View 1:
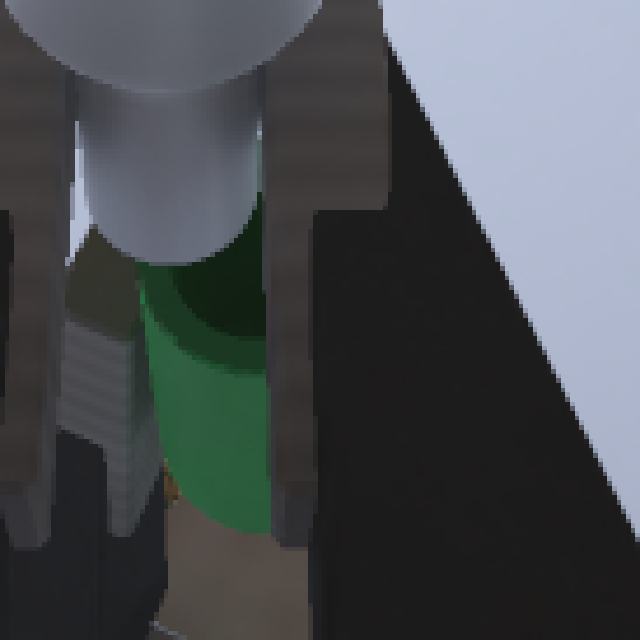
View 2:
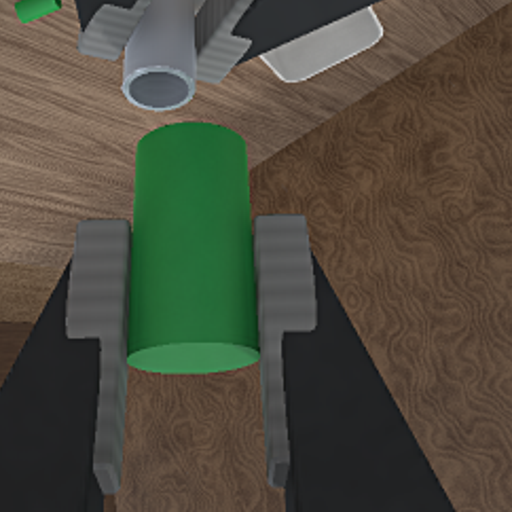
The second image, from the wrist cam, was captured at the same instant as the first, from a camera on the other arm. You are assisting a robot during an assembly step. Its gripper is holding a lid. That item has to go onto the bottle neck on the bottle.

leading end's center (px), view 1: [254, 247]
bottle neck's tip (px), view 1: [171, 181]
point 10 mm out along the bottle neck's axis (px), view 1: [173, 258]
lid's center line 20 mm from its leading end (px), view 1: [258, 361]
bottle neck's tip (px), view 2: [158, 90]
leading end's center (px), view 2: [191, 148]
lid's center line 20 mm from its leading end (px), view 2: [192, 273]
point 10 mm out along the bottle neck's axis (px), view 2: [157, 140]
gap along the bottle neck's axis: 10 mm
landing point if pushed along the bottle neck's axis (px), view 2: [191, 99]
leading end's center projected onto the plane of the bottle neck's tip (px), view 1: [257, 173]
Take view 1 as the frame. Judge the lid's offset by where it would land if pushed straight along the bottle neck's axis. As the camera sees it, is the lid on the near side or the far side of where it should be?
the far side
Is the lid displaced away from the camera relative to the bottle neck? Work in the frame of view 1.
Yes
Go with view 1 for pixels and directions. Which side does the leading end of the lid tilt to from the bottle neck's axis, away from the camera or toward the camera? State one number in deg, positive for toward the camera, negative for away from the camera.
4
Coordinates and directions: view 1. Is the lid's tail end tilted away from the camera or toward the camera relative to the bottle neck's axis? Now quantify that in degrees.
4° away
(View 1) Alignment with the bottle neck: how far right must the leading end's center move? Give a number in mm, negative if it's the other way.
-6
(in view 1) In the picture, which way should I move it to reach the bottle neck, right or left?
left
